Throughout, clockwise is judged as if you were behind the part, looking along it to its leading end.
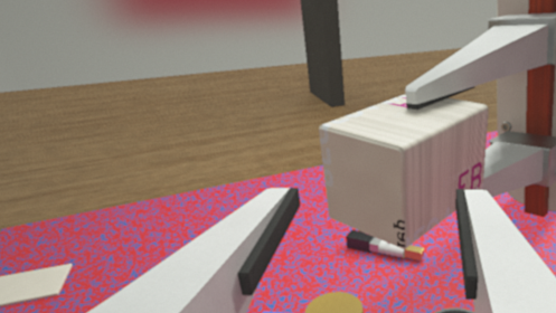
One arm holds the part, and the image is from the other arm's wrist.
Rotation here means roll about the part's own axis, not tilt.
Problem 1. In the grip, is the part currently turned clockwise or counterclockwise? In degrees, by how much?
5.4 degrees counterclockwise
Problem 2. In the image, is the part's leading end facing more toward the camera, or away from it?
Toward
